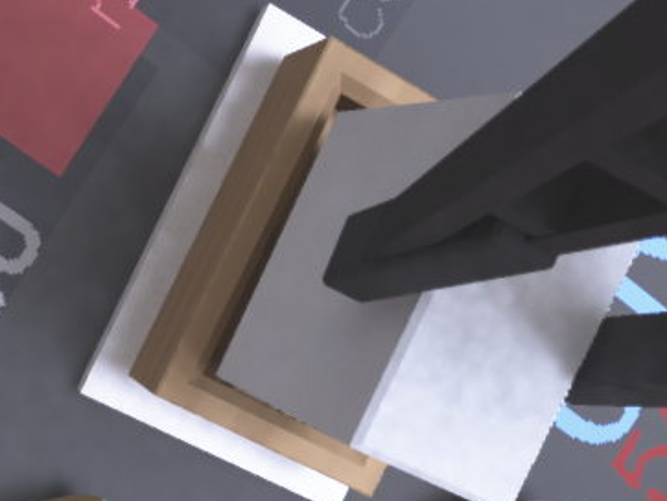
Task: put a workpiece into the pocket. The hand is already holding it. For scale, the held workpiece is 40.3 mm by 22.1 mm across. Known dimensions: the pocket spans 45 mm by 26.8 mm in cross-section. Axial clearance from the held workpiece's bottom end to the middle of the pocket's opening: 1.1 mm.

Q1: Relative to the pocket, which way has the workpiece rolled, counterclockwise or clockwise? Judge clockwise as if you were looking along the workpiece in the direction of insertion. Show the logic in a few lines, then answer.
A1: Across its leading end, its midline runs from [279, 398] to [395, 153]
Matched to the pocket, that would run from [276, 396] to [397, 154]
So it's rolled about 2° counterclockwise
Final answer: counterclockwise
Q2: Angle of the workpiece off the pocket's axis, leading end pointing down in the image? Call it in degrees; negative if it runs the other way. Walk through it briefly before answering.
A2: Leading end at [336, 276]
30 mm back along its center line: [451, 300]
If it were straight, that would be at [435, 291]
The difference has a component of 7.1 px down in the image
At about 8.6 px/mm, that's 7.1 / 8.6 = 0.8 mm
Its back end leans asin(0.8 / 30) = 2° that way, so its leading end points up in the image
Final answer: -2
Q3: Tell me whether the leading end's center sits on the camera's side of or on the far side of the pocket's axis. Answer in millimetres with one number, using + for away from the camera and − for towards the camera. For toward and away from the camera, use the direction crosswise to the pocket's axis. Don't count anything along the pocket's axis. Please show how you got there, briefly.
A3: Leading end at [336, 276], pocket at [352, 276]
Gap along the axis ≈ 1.1 mm
Pushed straight in, it lands at [334, 276]
Its miss has a component of 18.4 px towards the camera
Scale that way ≈ 6.42 px/mm
Offset = 18.4 / 6.42 = 2.9 mm
Final answer: -2.9
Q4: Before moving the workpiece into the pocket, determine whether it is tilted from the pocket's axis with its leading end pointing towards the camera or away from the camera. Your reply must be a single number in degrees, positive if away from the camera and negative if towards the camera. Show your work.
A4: Leading end at [336, 276]
30 mm back along its center line: [451, 300]
If it were straight, that would be at [435, 291]
The difference has a component of 17.8 px away from the camera
At about 7.78 px/mm, that's 17.8 / 7.78 = 2.3 mm
Its back end leans asin(2.3 / 30) = 4° that way, so its leading end points towards the camera
Final answer: -4
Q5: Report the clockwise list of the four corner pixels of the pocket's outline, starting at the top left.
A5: [346, 91], [496, 178], [358, 450], [205, 376]
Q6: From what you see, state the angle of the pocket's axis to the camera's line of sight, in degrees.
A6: 23°
